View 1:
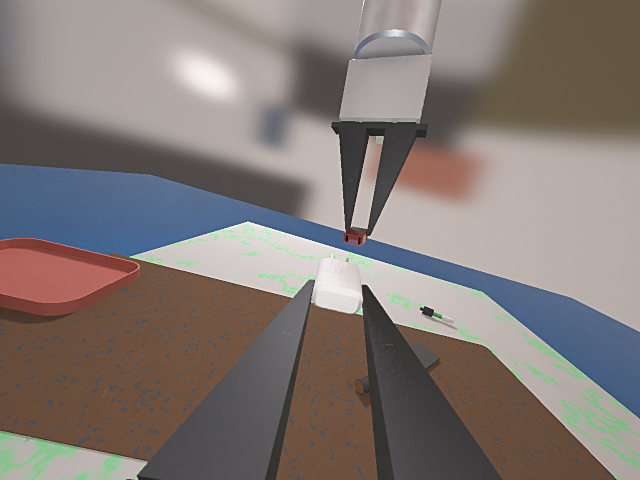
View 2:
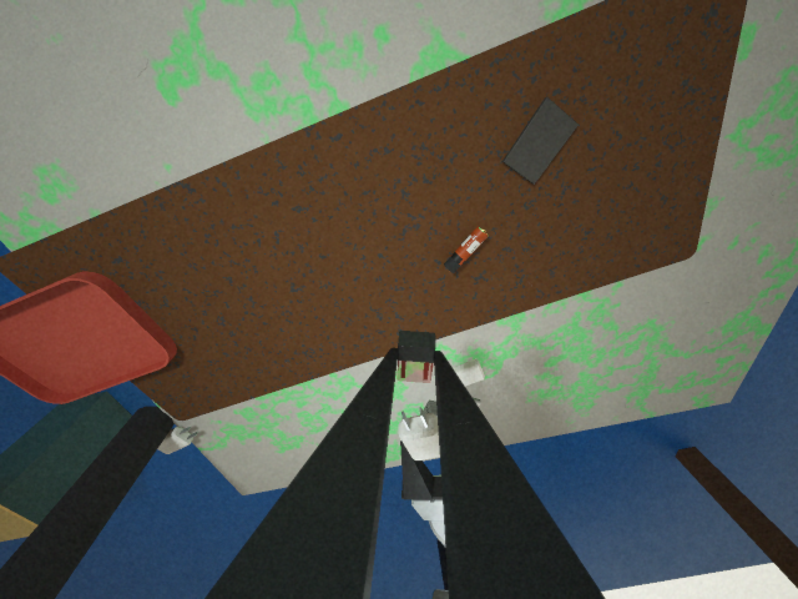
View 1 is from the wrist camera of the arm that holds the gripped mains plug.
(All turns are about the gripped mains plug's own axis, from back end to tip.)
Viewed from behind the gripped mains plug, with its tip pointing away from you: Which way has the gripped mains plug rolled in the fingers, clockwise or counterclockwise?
clockwise
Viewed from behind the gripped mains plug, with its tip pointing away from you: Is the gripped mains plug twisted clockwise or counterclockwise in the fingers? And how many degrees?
8° clockwise
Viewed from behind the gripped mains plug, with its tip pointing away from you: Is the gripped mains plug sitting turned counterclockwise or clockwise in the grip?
clockwise
